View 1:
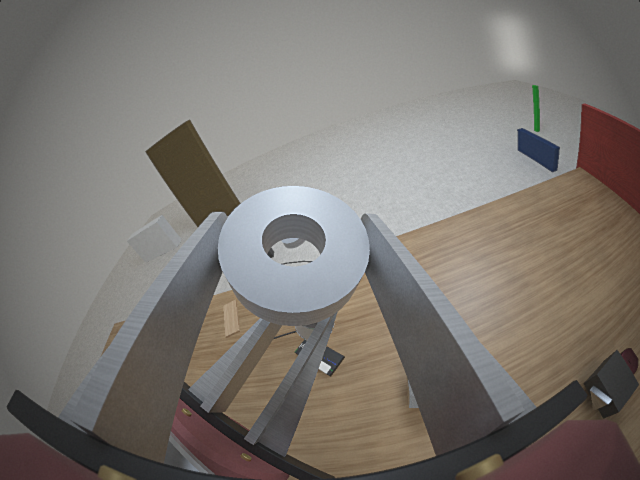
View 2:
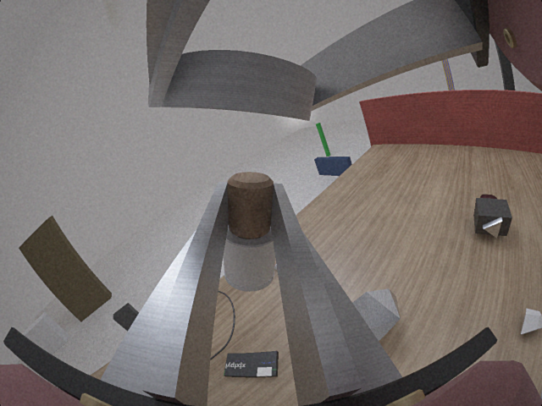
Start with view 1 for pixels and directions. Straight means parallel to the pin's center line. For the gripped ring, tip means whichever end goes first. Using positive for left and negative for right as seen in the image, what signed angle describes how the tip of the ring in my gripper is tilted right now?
3.5°
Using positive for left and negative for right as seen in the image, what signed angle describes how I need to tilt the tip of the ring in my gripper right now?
-3.5°
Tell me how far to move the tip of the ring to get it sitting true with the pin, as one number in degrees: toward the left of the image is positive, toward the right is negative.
-3.5°
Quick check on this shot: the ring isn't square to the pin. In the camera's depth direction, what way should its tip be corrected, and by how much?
Toward the camera, 3.2°
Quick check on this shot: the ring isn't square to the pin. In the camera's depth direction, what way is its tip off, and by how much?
Away from the camera, 3.2°
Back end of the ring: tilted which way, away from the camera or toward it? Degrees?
Toward the camera, 3.2°
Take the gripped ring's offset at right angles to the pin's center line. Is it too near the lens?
Yes
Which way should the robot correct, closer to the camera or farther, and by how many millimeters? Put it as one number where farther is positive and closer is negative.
+1.9 mm
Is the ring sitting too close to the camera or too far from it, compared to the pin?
Too close
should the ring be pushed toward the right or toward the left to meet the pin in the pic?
toward the right
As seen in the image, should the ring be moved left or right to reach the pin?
Right
